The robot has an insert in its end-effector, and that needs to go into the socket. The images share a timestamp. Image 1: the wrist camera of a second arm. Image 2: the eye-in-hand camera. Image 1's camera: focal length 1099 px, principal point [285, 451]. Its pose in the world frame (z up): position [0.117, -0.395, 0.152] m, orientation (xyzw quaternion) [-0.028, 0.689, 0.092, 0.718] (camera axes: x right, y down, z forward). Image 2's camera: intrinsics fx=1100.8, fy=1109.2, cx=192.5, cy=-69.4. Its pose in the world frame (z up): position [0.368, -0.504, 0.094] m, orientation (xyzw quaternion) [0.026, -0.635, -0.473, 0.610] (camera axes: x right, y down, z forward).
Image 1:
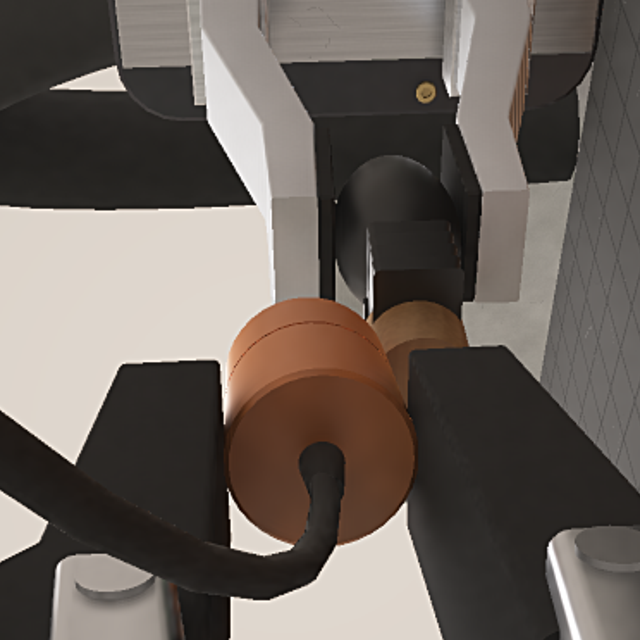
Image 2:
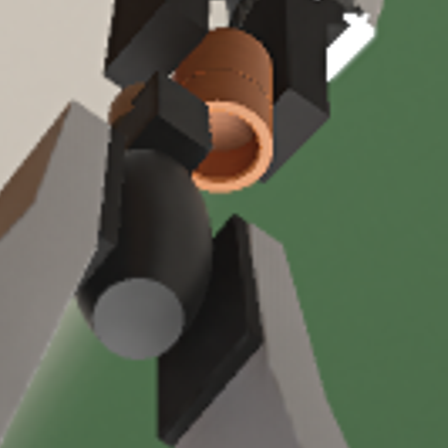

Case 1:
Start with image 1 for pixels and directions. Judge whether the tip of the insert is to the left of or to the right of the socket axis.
Right

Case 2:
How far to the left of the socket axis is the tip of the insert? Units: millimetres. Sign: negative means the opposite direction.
-12.3
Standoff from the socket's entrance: 1.4 mm
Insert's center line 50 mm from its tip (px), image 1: [390, 206]
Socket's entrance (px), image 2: [217, 147]
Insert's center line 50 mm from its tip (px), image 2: [139, 286]
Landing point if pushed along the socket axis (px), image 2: [146, 111]
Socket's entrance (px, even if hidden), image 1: [306, 376]

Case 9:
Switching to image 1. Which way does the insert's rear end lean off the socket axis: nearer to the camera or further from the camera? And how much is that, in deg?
Nearer, 11°

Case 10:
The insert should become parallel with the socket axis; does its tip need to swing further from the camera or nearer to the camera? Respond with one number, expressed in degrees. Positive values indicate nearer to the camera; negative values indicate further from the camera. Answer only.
11
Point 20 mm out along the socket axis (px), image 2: [212, 228]
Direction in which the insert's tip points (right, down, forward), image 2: [-0.03, -0.24, 0.97]
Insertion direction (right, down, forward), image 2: [0.06, -0.43, 0.90]
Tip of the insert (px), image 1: [422, 382]
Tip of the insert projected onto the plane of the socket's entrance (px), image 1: [424, 386]
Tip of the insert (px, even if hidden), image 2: [145, 116]

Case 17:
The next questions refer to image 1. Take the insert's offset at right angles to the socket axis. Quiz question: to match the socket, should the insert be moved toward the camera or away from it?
Toward it

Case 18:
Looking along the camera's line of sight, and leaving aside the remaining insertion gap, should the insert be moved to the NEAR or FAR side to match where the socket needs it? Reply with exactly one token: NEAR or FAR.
NEAR

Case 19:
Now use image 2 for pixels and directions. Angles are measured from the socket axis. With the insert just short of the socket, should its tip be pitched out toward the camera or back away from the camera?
Out toward the camera

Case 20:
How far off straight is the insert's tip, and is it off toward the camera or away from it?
12°, away from the camera
